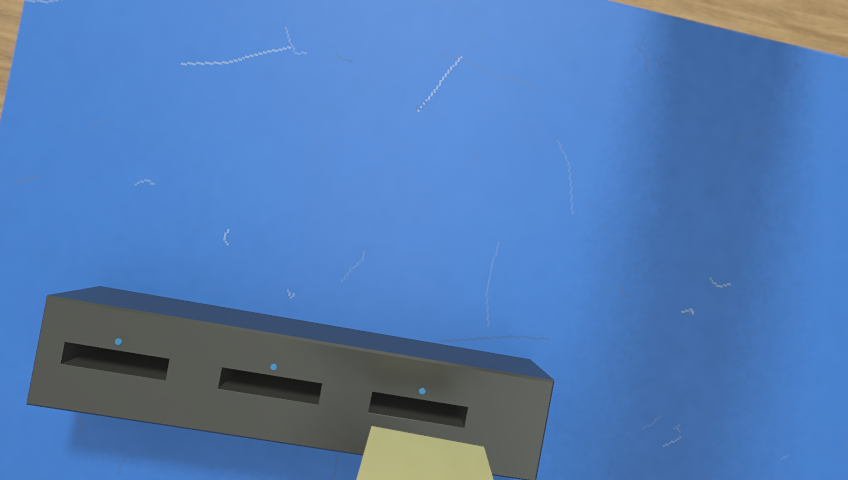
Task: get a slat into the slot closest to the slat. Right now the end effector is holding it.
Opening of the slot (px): (418, 410)
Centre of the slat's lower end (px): (425, 446)
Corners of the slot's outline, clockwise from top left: (372, 391), (468, 407), (464, 427), (368, 412)
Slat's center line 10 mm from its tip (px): (426, 463)
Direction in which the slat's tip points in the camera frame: [0.00, 0.00, 1.00]
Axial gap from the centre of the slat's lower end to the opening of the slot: 28.9 mm
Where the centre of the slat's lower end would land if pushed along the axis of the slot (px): (419, 409)

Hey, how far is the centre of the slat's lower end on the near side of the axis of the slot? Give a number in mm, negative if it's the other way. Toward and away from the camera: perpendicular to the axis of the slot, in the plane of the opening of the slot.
0.3

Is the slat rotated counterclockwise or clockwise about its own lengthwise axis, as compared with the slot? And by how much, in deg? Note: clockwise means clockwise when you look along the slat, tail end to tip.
0°
